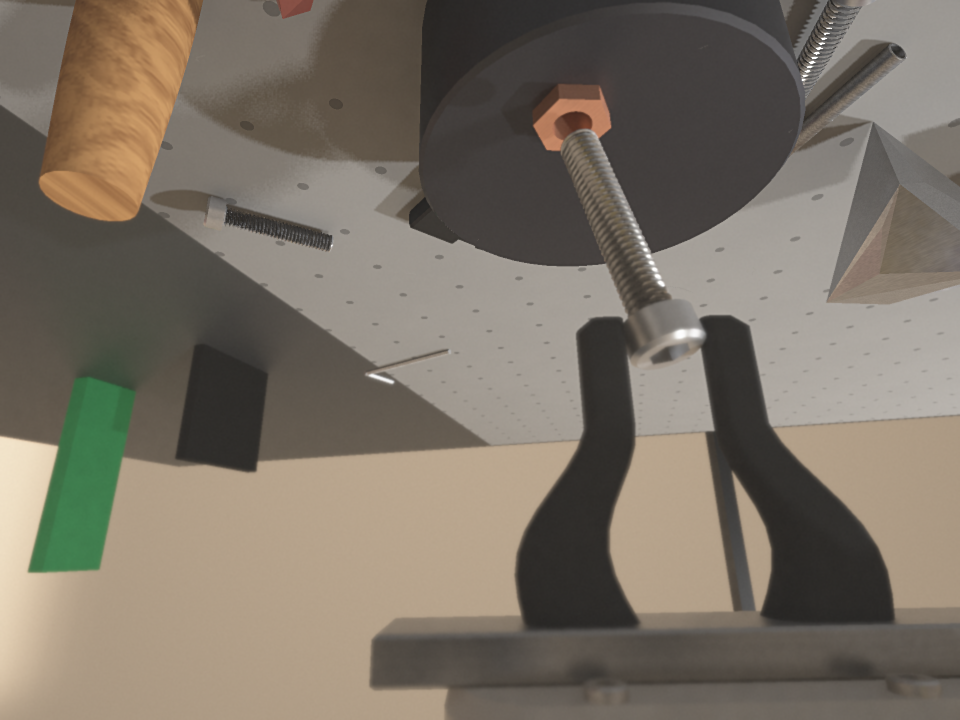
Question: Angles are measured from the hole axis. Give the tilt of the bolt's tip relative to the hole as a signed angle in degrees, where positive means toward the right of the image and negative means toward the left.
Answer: -13.0°
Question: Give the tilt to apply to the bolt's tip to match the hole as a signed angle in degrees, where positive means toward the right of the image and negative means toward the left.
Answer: +13.0°
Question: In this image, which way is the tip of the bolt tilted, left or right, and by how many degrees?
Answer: Left, 13.0 degrees
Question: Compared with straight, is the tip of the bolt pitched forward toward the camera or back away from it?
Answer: The tip is pitched back away from the camera.
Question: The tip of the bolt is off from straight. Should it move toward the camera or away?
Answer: toward
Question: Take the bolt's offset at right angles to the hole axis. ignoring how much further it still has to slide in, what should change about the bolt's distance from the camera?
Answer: make it farther
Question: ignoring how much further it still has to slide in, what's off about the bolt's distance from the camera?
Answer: it's too close
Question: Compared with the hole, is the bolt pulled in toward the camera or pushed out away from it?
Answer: Pulled in
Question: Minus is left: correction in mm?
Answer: -1 mm
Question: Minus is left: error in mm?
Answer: 1 mm
